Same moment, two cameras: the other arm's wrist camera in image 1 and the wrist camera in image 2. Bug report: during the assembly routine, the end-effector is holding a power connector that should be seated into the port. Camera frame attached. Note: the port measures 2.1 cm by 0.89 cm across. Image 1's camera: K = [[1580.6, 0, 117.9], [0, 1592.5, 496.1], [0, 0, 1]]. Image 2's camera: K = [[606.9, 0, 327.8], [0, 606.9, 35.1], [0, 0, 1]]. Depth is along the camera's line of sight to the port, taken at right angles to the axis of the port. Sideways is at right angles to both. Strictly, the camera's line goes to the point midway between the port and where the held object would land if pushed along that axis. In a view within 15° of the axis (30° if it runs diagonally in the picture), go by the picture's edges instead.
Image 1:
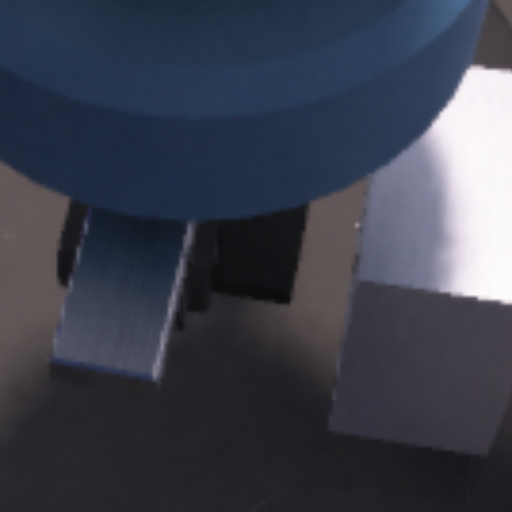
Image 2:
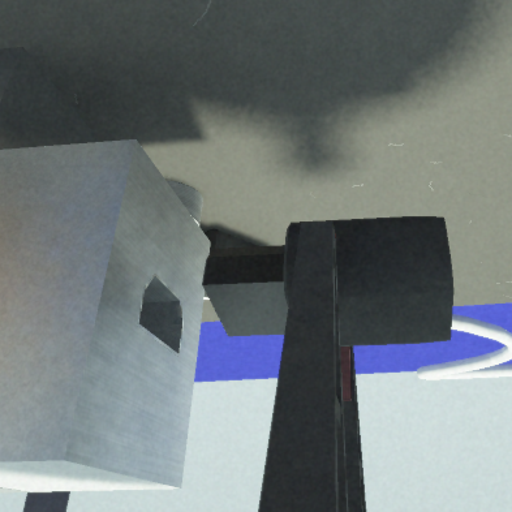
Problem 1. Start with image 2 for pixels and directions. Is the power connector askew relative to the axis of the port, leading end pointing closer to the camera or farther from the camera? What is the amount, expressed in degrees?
1° closer

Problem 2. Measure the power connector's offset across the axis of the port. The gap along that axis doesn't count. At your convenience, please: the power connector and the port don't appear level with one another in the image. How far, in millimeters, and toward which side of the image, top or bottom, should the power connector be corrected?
Toward the bottom, 3.6 mm

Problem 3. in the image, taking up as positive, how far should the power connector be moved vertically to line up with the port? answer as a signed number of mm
-3.6 mm

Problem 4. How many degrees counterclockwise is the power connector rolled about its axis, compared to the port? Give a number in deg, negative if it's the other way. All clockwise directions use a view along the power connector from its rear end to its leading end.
-9
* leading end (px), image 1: (299, 253)
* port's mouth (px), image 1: (358, 245)
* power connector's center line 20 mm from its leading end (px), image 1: (191, 234)
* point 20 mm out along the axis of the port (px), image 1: (247, 229)
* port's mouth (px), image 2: (164, 313)
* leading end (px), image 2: (218, 289)
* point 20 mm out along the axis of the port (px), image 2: (270, 308)
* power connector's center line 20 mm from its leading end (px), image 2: (325, 285)
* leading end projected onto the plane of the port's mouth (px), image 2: (165, 292)
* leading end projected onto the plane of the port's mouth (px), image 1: (355, 261)
